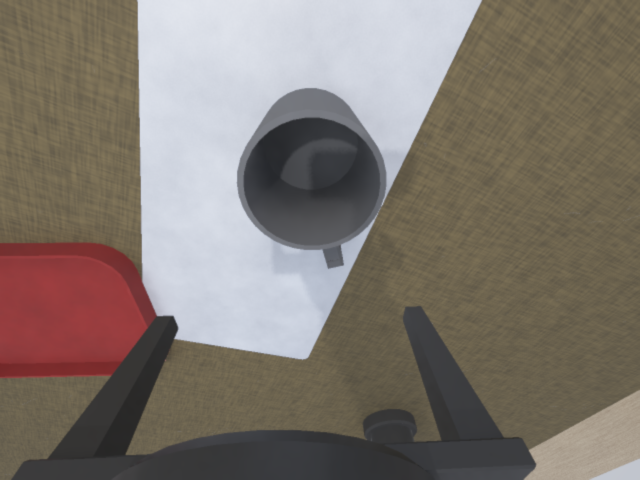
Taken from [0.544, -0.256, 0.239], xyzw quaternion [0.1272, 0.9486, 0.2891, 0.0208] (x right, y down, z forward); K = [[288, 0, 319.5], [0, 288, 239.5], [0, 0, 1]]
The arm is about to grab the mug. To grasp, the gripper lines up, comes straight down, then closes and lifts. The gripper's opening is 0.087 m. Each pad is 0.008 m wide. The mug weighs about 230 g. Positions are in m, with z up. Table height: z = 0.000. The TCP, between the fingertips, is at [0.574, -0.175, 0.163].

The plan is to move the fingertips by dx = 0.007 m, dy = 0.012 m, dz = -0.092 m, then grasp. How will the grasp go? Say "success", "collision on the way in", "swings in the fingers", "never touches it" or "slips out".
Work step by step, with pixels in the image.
Open fingertips: [228, 226] and [357, 222]
Their height above the table: 0.071 m
Way in: clear.
The fingers overlap it by 0.019 m from their tips.
Width at the pads: 0.043 m
Once gripped, the pads press on it head-on.
Weight: about 230 g
Center of mass: [313, 167], 0.028 m horizontally from the middle of where it's gripped
The pads can hold that.
Answer: success

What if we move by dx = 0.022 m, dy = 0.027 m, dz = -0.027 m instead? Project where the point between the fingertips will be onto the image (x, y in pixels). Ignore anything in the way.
[268, 318]

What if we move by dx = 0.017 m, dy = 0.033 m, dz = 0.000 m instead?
[277, 372]

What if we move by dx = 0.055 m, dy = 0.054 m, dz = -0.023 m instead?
[230, 367]

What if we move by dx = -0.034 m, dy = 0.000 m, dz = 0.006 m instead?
[383, 310]
